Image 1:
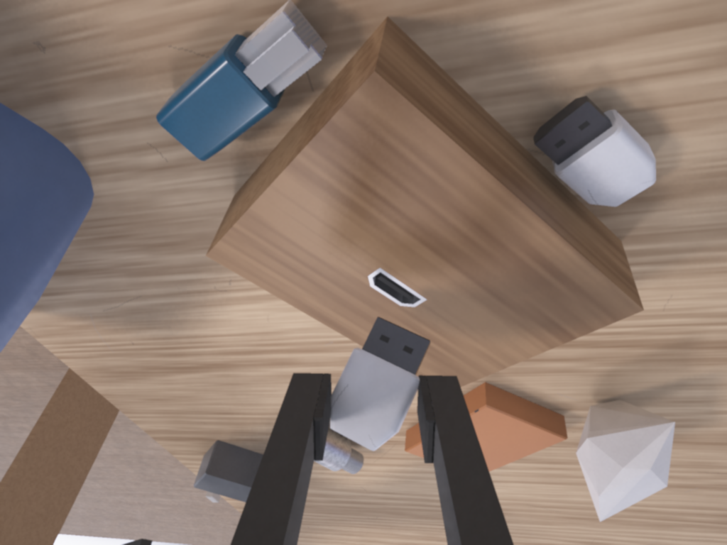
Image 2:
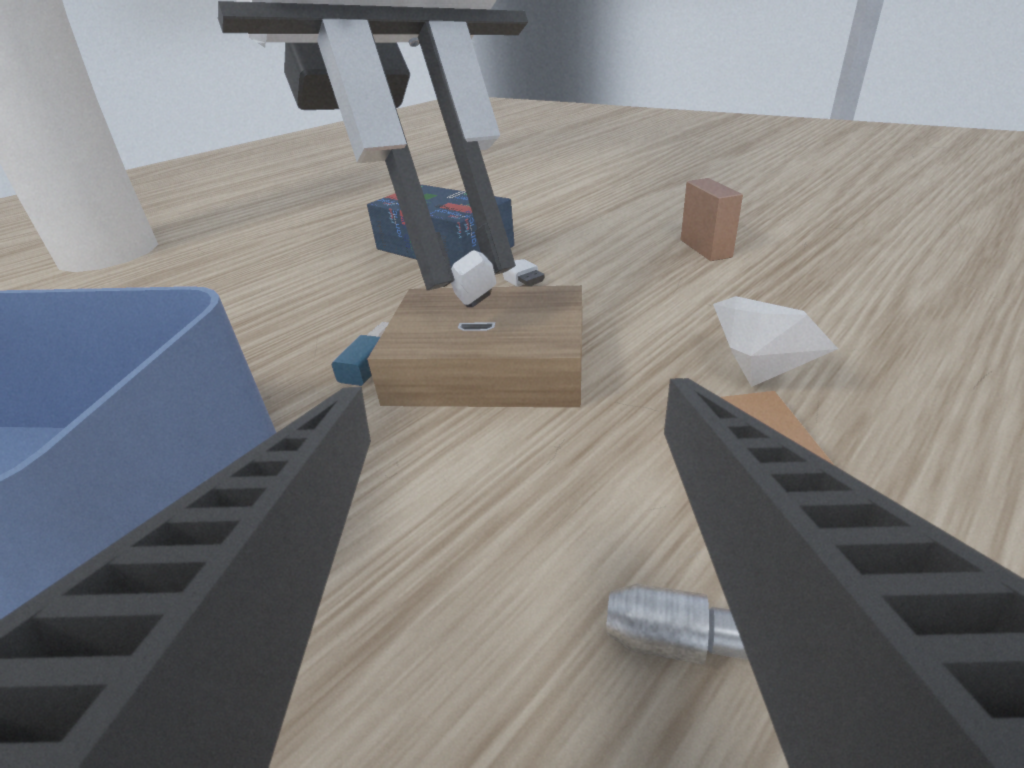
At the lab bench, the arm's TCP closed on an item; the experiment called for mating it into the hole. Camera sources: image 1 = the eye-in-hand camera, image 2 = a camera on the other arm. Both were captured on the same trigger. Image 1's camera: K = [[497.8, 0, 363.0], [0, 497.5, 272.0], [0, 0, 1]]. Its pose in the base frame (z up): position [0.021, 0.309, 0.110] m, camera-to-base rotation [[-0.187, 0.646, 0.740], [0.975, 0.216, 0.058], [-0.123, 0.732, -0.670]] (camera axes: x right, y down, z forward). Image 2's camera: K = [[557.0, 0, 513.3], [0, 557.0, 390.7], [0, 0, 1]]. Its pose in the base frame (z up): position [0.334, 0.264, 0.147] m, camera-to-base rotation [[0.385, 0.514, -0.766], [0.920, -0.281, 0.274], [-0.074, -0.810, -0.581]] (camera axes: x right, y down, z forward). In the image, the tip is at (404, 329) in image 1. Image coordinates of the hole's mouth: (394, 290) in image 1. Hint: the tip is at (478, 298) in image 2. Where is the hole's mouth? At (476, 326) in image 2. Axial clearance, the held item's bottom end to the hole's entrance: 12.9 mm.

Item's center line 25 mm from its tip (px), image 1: (359, 425)
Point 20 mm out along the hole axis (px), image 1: (387, 354)
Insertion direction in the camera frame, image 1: [0.12, -0.73, 0.67]
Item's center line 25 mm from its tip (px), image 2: (469, 267)
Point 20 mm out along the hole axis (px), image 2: (470, 286)
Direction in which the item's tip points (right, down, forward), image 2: [0.09, 0.34, 0.94]
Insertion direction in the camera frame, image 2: [0.07, 0.81, 0.58]
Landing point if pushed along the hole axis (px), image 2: (481, 323)
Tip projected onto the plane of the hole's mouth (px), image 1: (407, 289)

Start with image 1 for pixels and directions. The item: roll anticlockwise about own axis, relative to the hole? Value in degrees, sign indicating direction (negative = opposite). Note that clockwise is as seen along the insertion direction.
41

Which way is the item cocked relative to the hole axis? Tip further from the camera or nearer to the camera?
Nearer

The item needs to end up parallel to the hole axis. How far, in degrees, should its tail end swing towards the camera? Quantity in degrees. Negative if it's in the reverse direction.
29

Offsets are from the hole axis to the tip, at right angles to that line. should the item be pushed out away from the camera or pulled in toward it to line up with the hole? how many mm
pushed out away from the camera, 1 mm

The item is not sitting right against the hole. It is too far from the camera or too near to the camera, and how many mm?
Too near to the camera, by 1 mm.

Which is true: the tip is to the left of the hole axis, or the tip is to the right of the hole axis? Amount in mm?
Right, 3 mm

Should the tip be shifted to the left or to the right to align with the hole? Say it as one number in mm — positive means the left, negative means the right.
3
